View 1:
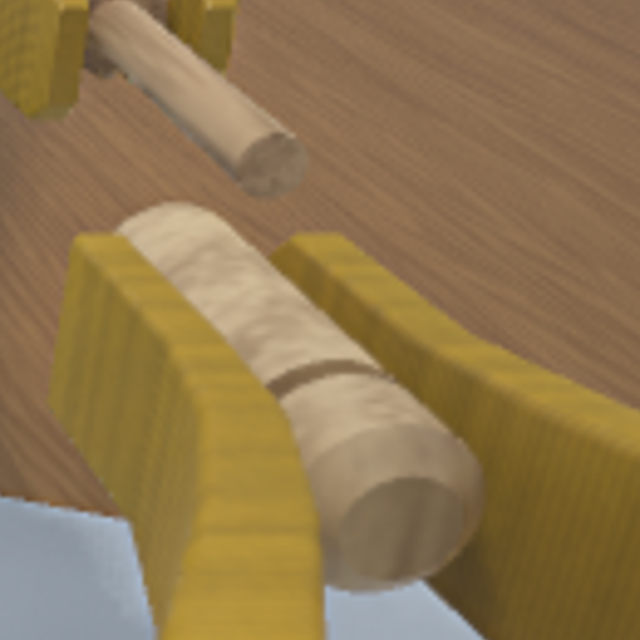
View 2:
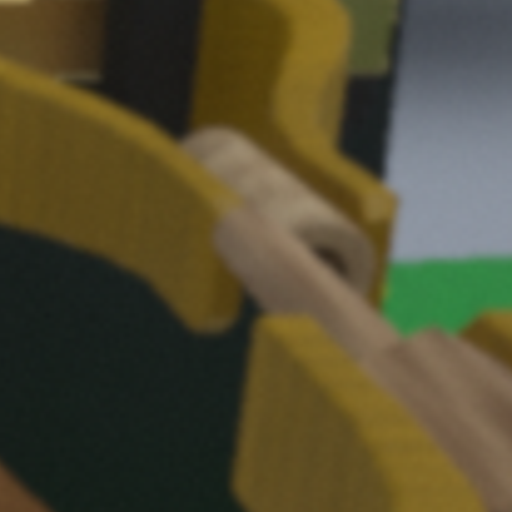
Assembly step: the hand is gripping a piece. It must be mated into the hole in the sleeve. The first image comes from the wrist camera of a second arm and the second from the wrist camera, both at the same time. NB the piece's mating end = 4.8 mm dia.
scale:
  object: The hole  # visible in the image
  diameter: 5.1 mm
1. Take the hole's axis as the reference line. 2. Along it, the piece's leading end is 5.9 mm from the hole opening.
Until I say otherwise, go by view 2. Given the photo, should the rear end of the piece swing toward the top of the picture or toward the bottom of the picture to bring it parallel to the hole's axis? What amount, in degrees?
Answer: 1 deg down

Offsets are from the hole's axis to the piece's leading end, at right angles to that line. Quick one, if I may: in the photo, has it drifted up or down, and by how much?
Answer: Up, 5 mm

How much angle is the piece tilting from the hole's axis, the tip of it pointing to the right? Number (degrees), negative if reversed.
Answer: 1

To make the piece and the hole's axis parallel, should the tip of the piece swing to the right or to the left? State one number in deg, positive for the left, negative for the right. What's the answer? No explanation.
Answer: 1

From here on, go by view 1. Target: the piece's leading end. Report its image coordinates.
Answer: (272, 166)

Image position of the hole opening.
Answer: (163, 269)

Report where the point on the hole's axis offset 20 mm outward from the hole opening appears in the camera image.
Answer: (79, 178)

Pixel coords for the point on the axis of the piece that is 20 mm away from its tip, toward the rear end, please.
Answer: (182, 85)

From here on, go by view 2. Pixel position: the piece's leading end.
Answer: (244, 234)

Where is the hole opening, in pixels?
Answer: (317, 275)

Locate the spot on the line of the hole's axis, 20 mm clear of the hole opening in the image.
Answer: (403, 354)

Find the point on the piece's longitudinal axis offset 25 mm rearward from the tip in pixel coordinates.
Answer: (341, 330)

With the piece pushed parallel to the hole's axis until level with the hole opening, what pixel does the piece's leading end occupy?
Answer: (224, 214)

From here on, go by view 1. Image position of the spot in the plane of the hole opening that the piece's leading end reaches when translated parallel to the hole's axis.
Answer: (306, 194)

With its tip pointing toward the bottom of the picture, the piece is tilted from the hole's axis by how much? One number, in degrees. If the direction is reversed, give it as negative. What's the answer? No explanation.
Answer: 1
